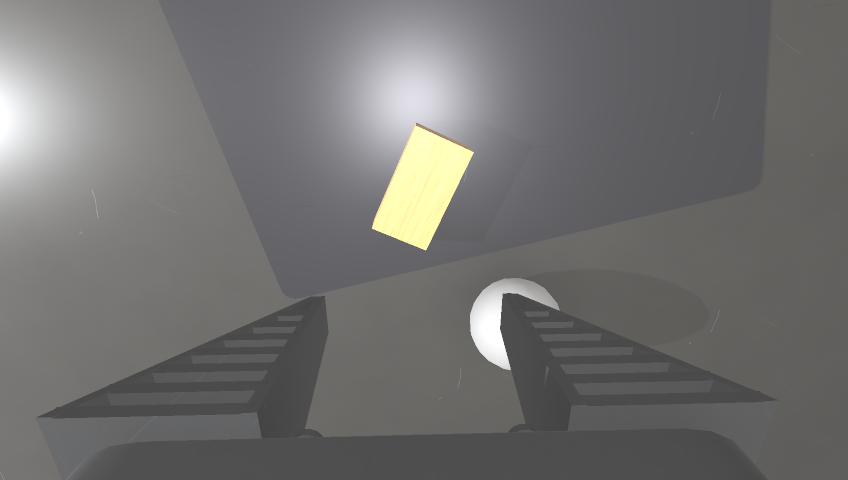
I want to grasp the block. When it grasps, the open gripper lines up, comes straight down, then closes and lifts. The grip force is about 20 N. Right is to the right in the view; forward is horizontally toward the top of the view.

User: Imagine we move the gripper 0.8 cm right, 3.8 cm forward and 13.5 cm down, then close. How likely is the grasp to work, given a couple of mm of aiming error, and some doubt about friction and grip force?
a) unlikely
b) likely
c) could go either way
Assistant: a
